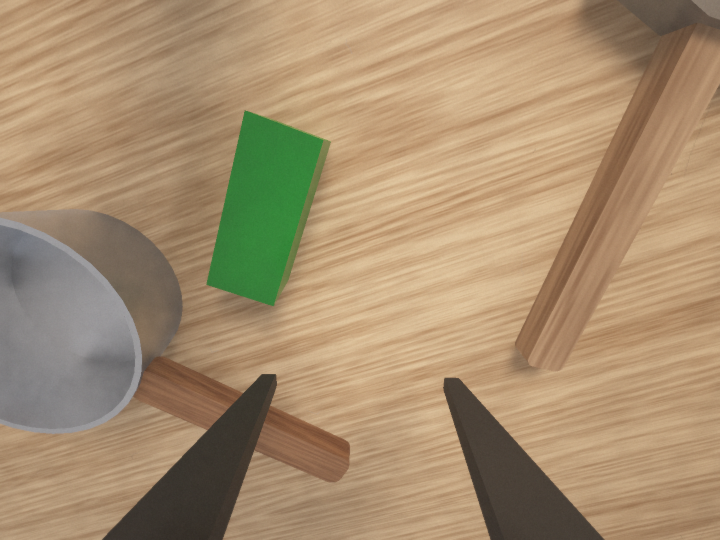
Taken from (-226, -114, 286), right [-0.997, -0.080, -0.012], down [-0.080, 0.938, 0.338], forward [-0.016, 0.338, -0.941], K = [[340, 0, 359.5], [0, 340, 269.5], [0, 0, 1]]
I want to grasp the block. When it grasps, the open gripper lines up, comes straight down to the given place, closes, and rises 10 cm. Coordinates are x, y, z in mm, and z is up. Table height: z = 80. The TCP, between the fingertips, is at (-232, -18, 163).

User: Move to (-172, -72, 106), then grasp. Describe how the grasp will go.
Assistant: It's held firmly, and lifts cleanly.
